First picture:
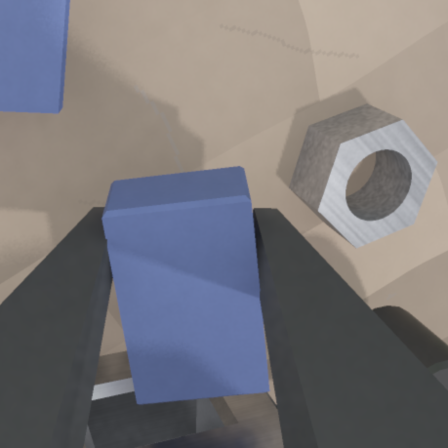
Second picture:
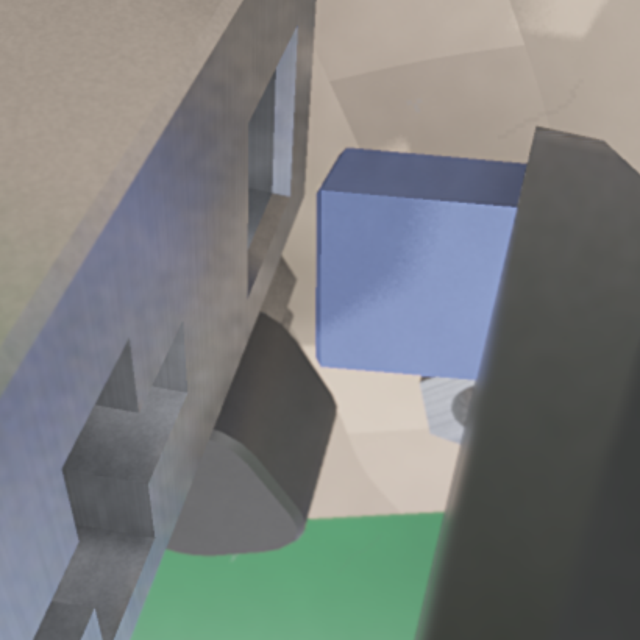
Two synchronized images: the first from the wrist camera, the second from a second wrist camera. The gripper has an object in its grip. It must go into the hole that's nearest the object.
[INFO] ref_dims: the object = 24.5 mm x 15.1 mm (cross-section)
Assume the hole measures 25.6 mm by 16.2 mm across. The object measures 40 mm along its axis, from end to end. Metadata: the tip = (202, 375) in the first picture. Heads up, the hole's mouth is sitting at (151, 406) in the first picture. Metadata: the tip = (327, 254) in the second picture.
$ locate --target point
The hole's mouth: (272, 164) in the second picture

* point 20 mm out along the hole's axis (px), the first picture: (149, 321)
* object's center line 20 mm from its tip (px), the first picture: (190, 286)
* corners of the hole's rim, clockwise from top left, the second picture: (292, 46), (286, 195), (252, 278), (253, 125)
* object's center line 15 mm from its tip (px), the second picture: (442, 264)
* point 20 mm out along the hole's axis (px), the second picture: (427, 197)
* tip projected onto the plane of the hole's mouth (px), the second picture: (260, 241)
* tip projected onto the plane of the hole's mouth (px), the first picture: (202, 411)

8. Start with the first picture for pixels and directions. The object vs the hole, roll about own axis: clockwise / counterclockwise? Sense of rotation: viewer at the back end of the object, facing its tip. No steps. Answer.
clockwise

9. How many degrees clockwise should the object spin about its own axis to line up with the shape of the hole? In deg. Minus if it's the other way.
-19.3

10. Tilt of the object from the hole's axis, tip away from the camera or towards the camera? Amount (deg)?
0.2 degrees away

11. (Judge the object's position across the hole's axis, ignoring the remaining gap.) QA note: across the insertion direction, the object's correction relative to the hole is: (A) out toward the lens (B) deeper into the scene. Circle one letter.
B

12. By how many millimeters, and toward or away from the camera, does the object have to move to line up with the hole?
2 mm away from the camera.

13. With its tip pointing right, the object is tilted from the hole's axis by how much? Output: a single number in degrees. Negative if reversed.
7.4

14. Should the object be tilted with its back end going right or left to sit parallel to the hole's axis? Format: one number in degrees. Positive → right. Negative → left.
7.4

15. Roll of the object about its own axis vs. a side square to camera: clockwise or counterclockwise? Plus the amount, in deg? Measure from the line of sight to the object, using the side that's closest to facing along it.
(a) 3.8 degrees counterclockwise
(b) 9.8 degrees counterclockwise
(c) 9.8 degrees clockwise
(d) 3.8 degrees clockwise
d

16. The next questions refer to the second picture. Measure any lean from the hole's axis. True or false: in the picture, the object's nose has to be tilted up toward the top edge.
True
